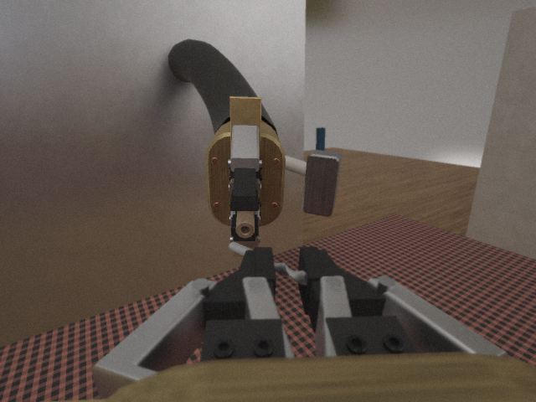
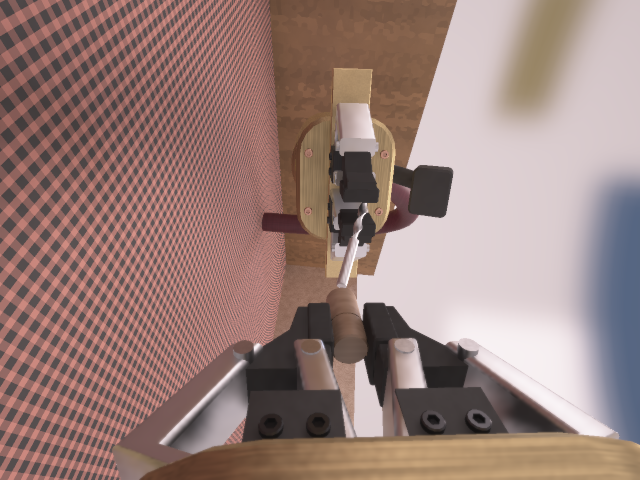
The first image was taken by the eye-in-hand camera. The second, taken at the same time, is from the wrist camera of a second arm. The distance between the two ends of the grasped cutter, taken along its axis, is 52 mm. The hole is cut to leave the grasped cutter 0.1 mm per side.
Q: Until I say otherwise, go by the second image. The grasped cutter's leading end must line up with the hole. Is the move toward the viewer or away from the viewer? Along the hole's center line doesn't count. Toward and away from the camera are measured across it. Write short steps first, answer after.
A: The second image: leading end at (341, 286), hole at (340, 299)
The first image: leading end at (232, 246), hole at (245, 230)
Let g be the gap along the axis, d the offset away from the second image's camera, and s the offset to the right in the second image
s ≈ 1.1 mm
In the second image it looks 5.0 mm out along the axis: 0.55 g - 0.83 d + 0.01 s = 5.0
In the first image it looks -5.5 mm across the axis (right is positive): -0.98 d + 0.2 s = -5.5
Solving: g = 17.9 mm, d = 5.8 mm
So: Toward
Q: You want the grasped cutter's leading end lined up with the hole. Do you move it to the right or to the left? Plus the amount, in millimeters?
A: Left, 1.1 mm
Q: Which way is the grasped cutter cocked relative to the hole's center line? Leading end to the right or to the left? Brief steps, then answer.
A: Leading end at (341, 286)
30 mm back along its center line: (357, 228)
If it were straight, that would be at (334, 252)
The difference has a component of 27.0 px to the right
At about 2.24 px/mm, that's 27.0 / 2.24 = 12.1 mm
Its rear end leans asin(12.1 / 30) = 24° that way, so its leading end points to the left
So: Left
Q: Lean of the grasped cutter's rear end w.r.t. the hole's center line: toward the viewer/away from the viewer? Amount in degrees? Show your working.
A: Leading end at (341, 286)
30 mm back along its center line: (357, 228)
If it were straight, that would be at (334, 252)
The difference has a component of 24.6 px toward the viewer
At about 2.04 px/mm, that's 24.6 / 2.04 = 12.1 mm
Its rear end leans asin(12.1 / 30) = 24° that way, so its leading end points away from the viewer
So: Toward, 24°
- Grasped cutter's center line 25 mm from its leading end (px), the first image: (261, 259)
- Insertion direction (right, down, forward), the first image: [-0.06, -0.41, 0.91]
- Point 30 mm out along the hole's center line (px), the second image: (332, 259)
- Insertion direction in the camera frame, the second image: [0.05, 0.39, -0.92]
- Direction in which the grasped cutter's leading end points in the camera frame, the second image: [-0.27, 0.76, -0.59]
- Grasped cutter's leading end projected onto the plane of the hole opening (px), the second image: (346, 313)
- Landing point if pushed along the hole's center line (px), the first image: (234, 226)
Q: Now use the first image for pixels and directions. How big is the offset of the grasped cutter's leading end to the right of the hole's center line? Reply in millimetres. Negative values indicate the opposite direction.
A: -5.5
